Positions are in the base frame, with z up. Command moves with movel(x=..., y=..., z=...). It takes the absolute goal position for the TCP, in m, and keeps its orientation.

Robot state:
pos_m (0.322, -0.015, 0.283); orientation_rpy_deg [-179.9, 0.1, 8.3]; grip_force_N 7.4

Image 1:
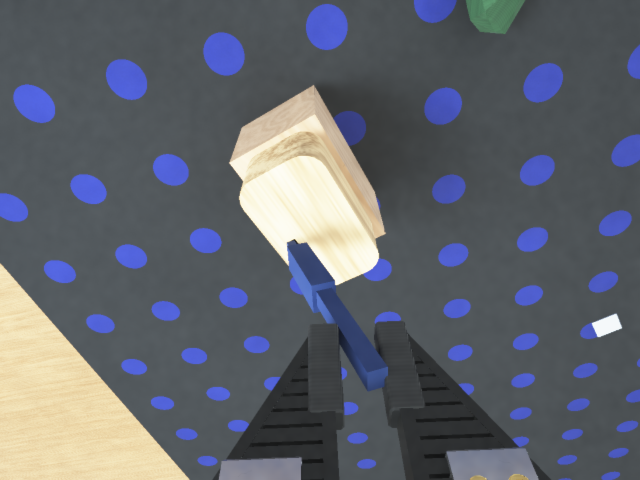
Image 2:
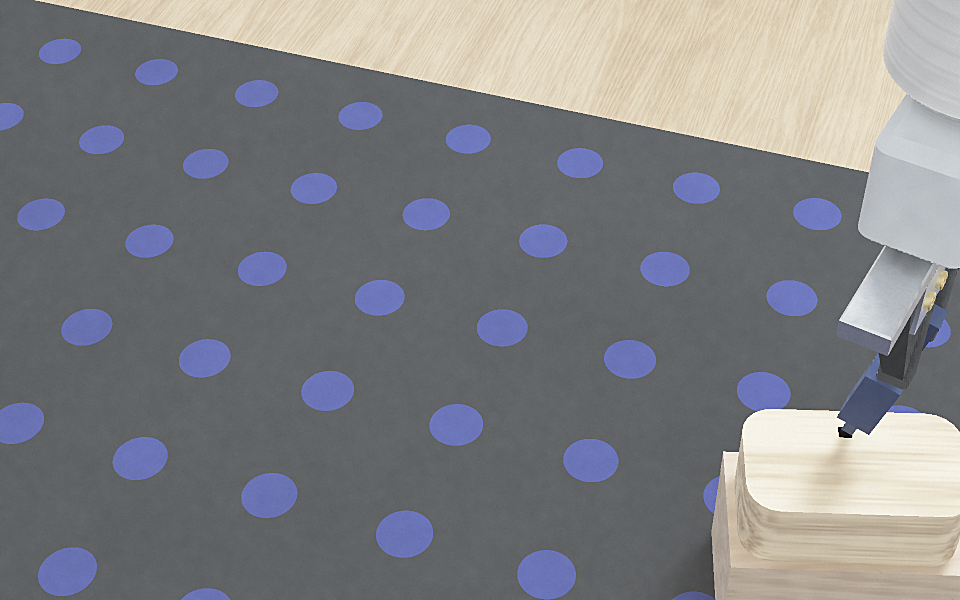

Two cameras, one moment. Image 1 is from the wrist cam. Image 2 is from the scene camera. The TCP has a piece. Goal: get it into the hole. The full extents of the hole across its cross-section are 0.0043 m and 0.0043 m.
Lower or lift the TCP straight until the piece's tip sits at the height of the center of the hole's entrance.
movel(x=0.322, y=-0.015, z=0.281)
